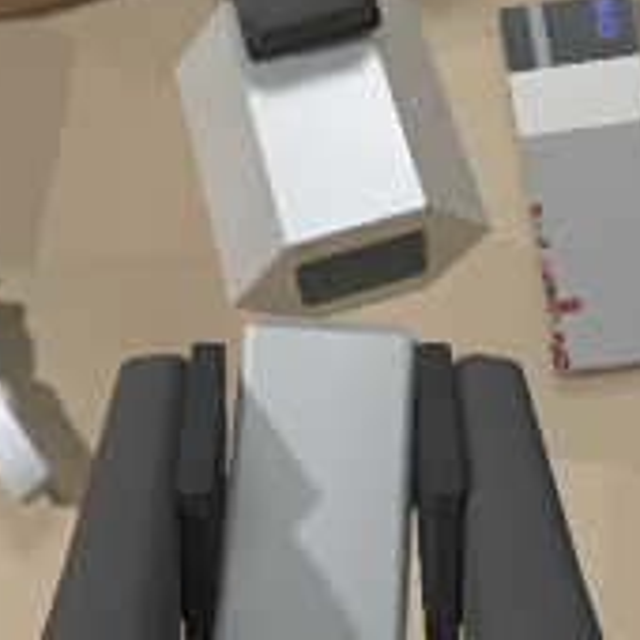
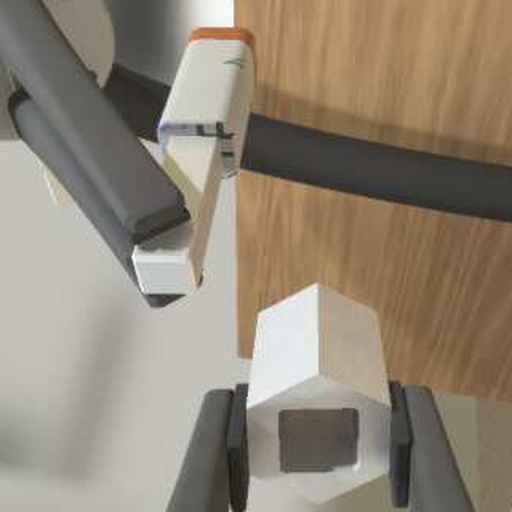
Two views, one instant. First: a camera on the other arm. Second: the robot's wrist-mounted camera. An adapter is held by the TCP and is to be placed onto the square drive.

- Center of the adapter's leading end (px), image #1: (363, 269)
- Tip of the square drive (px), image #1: (334, 338)
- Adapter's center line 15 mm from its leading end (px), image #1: (323, 131)
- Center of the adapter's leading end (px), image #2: (318, 340)
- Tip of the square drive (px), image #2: (164, 278)
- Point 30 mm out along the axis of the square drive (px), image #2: (129, 409)
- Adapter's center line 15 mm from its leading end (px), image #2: (318, 392)
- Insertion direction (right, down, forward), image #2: [0.03, -0.63, 0.78]
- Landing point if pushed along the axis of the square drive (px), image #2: (320, 281)
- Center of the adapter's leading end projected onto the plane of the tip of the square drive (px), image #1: (353, 428)
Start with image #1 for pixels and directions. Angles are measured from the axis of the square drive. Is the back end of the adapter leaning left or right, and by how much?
Left, 19°
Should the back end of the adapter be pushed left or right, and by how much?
Right, 19°
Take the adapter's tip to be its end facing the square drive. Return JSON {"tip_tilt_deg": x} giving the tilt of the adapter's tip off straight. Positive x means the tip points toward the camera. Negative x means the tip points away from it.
{"tip_tilt_deg": 4}
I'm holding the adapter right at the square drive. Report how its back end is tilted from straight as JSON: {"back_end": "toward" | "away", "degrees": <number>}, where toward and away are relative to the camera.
{"back_end": "away", "degrees": 4}
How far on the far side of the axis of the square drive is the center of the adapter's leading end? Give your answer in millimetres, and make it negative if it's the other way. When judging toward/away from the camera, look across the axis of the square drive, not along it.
34.0
